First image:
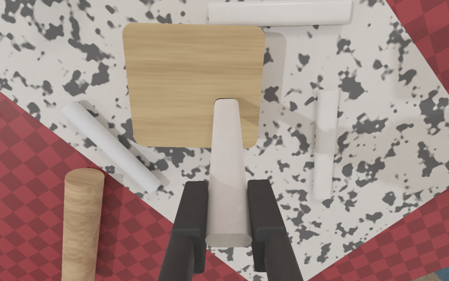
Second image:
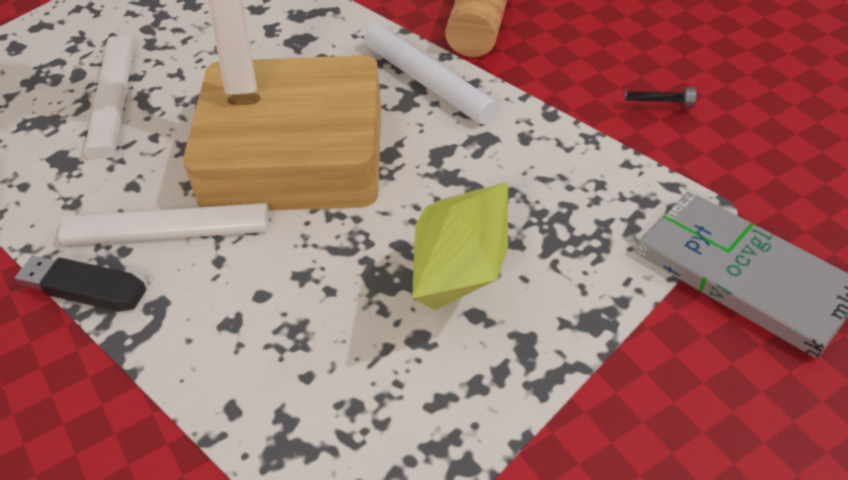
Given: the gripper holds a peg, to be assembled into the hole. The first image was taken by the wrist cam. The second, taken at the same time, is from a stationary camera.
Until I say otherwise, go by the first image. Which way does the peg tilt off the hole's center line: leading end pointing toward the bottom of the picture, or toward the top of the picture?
Up
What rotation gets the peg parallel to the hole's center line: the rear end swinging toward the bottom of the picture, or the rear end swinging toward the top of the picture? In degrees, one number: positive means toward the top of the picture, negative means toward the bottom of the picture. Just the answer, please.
+15
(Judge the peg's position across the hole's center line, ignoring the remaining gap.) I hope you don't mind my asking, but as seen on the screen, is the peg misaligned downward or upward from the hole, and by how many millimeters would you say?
Upward, 1.4 mm
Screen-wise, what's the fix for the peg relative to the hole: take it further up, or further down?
Take it further down on the screen.
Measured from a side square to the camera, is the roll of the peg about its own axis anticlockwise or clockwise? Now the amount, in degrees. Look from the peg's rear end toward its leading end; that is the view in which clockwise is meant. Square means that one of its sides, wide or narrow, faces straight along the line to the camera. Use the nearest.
0°
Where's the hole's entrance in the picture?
(226,104)
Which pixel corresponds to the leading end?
(226,104)
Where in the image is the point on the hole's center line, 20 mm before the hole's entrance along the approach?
(226,113)
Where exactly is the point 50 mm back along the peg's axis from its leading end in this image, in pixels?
(227,164)
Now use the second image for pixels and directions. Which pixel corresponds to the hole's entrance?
(244,99)
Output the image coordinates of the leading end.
(240,90)
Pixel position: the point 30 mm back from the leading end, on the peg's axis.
(228,20)
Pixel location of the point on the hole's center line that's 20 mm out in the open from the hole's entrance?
(234,60)
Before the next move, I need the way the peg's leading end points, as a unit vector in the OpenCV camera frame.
[0.05, 0.84, 0.54]
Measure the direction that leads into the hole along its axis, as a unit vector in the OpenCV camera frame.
[0.04, 0.66, 0.75]
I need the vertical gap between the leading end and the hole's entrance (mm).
5.9 mm
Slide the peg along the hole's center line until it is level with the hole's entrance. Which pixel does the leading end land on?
(243,101)
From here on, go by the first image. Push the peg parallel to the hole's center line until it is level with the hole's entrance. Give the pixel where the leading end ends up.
(226,102)
